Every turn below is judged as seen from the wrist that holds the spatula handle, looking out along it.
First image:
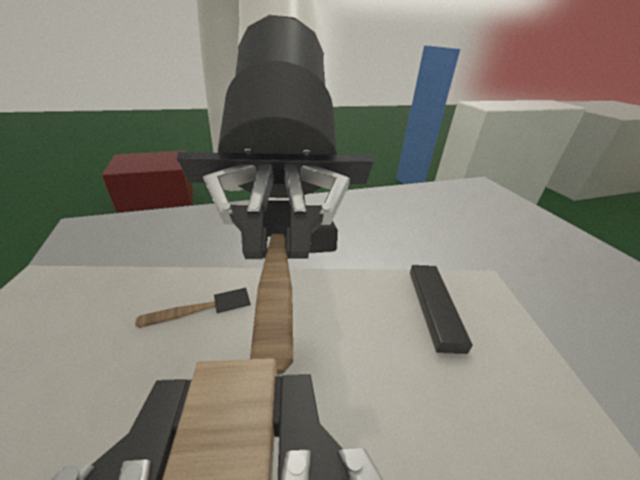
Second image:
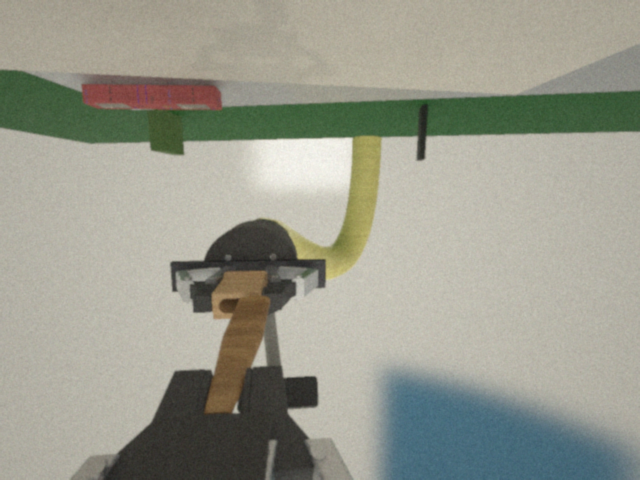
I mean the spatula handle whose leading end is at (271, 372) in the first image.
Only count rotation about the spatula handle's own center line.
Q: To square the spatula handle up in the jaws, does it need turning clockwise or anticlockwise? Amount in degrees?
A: 0 deg
